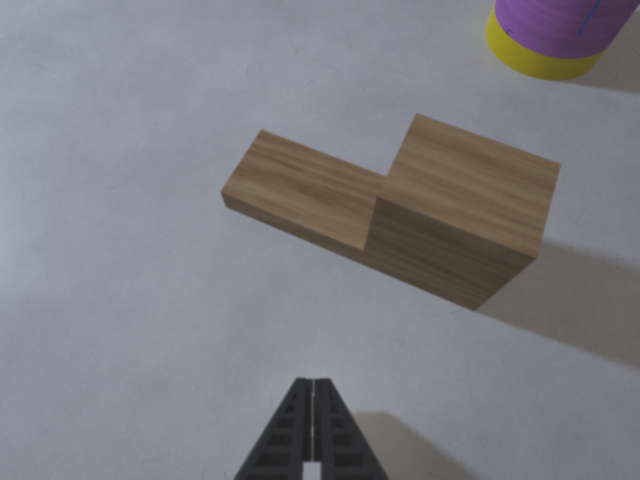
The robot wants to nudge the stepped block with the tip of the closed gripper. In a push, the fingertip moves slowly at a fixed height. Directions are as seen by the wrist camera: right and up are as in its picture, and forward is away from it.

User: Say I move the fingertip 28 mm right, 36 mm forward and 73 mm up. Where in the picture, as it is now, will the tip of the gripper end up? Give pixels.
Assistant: (376, 196)

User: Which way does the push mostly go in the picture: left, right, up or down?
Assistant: up

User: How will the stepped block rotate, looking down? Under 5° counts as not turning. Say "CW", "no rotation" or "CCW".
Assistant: CW

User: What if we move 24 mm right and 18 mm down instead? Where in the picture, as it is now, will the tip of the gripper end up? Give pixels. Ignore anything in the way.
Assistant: (379, 438)

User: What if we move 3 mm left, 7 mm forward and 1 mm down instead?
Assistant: (305, 384)

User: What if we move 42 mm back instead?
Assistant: (310, 444)
